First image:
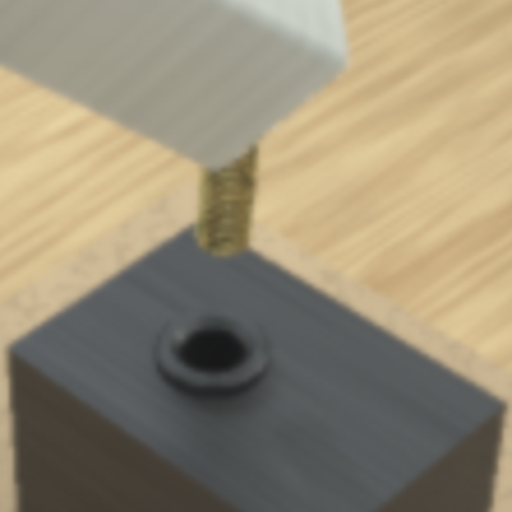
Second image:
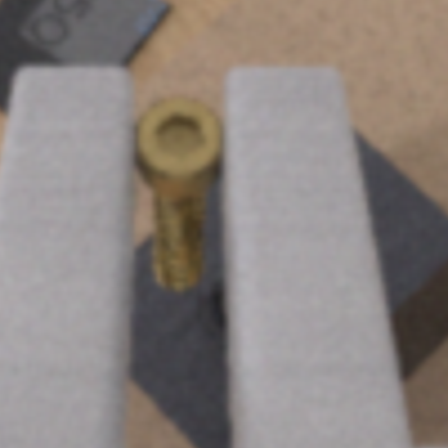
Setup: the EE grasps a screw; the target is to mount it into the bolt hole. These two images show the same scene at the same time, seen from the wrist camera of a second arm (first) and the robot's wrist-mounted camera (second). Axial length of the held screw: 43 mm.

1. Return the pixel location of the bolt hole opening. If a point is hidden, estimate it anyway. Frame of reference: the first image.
(212, 344)
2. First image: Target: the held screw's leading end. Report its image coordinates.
(223, 235)
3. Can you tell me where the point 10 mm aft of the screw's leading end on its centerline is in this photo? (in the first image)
(228, 175)
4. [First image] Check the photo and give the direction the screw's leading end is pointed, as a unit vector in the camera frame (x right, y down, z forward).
[0.02, 0.59, 0.81]
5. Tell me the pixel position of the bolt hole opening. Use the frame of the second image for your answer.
(243, 301)
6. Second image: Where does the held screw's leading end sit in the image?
(179, 269)
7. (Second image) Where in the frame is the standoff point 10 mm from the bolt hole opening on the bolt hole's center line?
(228, 278)
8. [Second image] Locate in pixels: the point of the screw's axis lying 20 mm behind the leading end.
(179, 214)
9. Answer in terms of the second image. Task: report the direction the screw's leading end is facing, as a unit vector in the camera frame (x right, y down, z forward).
[0.00, 0.55, 0.84]
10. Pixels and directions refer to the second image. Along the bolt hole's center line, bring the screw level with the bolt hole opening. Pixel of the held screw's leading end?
(196, 292)
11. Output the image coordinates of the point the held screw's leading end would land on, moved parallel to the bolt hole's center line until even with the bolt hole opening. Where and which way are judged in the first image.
(222, 305)
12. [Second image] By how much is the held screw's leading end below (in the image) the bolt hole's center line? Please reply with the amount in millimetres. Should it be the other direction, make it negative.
-2
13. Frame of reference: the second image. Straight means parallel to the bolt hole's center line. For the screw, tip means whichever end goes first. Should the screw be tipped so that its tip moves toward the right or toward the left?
Its tip should move toward the right.
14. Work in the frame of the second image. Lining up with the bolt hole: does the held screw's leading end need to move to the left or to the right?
Right
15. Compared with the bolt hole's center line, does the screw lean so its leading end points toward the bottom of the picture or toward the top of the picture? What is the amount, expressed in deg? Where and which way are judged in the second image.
Down, 0.3°
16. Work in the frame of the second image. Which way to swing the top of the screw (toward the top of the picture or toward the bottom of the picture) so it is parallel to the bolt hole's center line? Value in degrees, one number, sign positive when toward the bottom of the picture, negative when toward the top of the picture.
0.3
